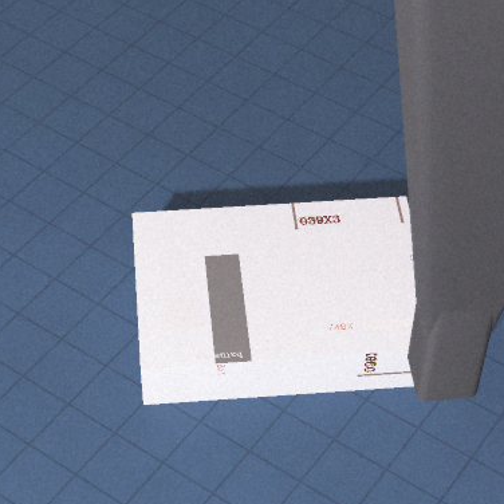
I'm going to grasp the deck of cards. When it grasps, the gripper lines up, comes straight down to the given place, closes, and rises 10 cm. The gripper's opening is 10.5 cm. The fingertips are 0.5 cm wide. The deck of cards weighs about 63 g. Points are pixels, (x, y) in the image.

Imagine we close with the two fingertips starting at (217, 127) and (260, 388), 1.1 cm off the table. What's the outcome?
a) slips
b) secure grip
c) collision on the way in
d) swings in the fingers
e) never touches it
b
